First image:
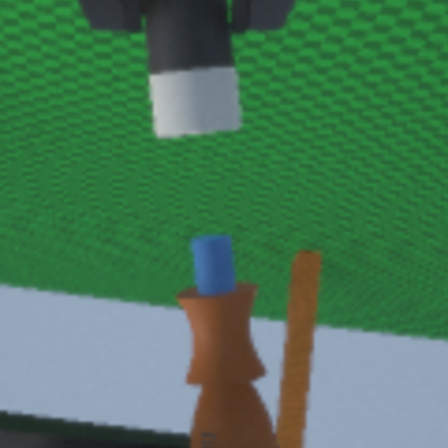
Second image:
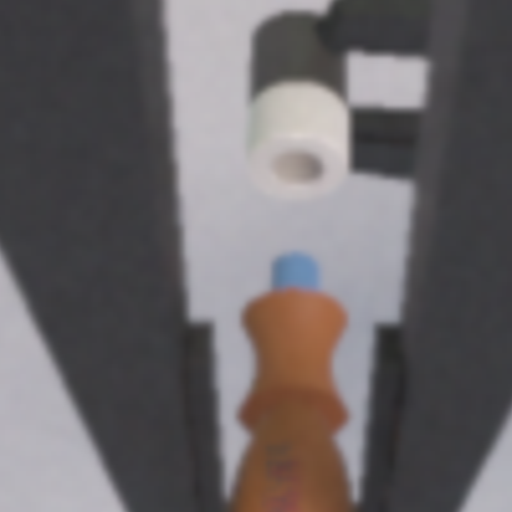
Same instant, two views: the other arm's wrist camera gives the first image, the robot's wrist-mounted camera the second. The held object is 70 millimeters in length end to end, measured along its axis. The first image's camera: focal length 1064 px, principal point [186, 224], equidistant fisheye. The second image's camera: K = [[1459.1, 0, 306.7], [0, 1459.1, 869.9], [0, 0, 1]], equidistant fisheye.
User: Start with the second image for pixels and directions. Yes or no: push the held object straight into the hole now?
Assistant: Yes. It's lined up and straight, so push it straight in.
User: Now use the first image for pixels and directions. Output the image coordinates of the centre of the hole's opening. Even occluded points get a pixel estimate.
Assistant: [199, 132]
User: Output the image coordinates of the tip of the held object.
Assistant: [211, 237]
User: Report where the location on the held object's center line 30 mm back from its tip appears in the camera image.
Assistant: [231, 427]
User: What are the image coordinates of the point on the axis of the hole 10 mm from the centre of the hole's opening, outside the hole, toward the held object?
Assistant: [206, 198]
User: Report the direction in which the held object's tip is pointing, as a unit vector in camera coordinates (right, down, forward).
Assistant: [-0.11, -0.99, -0.11]
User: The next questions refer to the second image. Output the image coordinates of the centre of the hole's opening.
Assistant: [296, 169]
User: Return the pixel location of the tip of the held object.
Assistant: [294, 266]
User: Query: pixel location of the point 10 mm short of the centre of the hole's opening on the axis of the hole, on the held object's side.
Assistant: [295, 228]
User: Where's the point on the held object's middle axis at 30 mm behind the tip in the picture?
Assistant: [292, 480]
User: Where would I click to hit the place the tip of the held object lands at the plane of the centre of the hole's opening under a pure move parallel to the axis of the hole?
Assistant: [296, 169]
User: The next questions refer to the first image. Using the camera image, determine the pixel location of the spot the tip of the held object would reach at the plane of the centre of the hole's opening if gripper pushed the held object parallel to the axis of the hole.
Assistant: [199, 132]
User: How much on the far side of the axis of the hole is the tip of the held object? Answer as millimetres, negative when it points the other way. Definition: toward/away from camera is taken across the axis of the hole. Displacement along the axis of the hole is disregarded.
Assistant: 0.0
